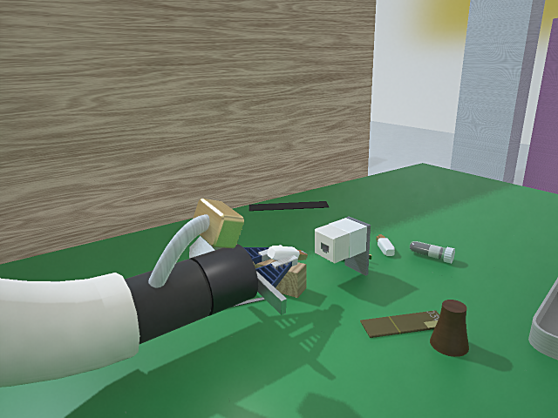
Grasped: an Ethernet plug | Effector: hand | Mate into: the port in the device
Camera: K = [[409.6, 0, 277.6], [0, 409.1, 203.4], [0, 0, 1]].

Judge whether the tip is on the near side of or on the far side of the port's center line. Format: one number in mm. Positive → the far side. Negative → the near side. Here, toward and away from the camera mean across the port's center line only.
0.7

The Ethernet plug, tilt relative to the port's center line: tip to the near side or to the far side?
far side

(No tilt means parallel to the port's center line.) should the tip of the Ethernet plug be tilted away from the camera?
no

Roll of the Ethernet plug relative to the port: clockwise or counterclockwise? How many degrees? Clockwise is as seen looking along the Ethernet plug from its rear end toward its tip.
Can't tell exactly from this view: somewhere between 36 degrees clockwise and 3 degrees counterclockwise. A closer look or another angle would help.

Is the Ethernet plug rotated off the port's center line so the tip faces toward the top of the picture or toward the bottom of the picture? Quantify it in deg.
down, 17 degrees
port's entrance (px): (324, 247)
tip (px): (304, 255)
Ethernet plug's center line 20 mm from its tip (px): (291, 254)
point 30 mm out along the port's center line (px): (305, 254)
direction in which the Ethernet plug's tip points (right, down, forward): [0.75, 0.13, 0.65]
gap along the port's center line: 31.5 mm
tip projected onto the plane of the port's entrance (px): (324, 247)
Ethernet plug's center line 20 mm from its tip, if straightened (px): (290, 260)
